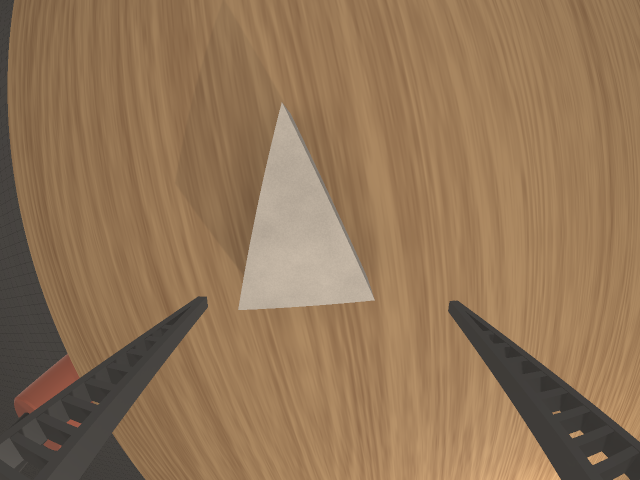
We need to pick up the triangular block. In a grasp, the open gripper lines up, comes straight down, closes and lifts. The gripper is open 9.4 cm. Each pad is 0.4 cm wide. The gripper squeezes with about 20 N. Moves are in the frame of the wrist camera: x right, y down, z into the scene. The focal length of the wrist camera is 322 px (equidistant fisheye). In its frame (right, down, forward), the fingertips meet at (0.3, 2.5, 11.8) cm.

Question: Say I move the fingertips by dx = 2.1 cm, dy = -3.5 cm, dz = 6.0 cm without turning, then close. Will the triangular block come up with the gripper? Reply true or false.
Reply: false

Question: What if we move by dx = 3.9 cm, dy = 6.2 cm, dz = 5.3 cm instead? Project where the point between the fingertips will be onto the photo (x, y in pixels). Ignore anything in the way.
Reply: (392, 388)

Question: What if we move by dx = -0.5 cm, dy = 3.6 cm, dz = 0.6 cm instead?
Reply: (314, 386)
